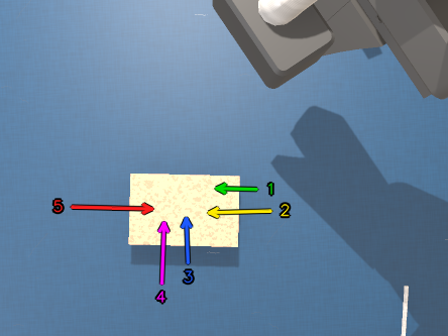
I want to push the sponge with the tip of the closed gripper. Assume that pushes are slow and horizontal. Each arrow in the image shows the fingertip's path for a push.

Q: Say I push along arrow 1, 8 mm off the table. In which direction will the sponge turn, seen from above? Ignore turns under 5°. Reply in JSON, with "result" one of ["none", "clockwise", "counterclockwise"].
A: {"result": "counterclockwise"}
